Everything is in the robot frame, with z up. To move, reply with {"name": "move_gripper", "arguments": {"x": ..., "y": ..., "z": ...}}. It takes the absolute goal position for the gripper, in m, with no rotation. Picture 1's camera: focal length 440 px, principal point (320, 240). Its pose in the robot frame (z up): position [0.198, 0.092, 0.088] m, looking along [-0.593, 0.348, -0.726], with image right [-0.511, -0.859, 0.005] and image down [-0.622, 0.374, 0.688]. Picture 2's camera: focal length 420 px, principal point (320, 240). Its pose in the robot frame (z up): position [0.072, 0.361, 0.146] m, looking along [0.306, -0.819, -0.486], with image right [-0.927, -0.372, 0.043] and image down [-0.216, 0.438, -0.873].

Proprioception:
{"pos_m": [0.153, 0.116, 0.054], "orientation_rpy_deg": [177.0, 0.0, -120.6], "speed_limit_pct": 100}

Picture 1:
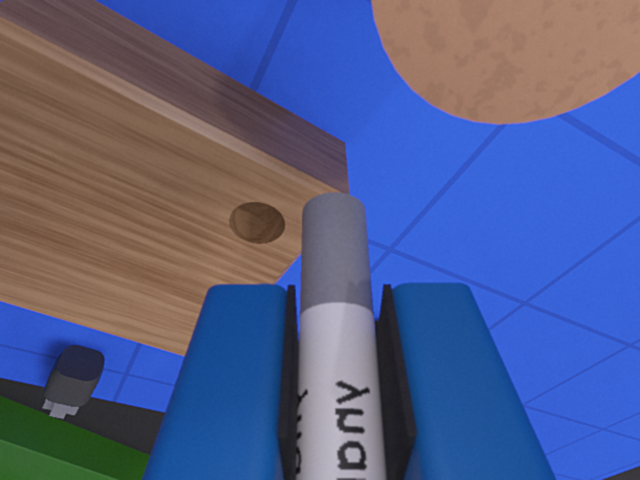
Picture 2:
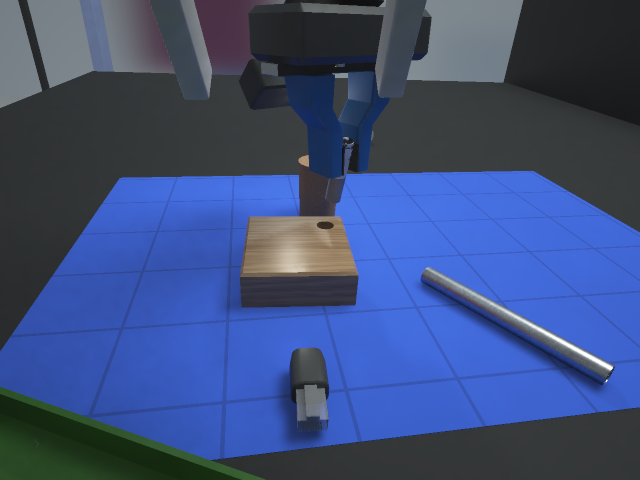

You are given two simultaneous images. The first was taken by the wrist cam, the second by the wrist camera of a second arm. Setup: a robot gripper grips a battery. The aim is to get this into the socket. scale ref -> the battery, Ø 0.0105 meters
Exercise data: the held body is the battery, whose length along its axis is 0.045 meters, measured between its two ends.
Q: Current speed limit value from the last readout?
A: 100%
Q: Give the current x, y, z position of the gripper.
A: [0.153, 0.116, 0.054]
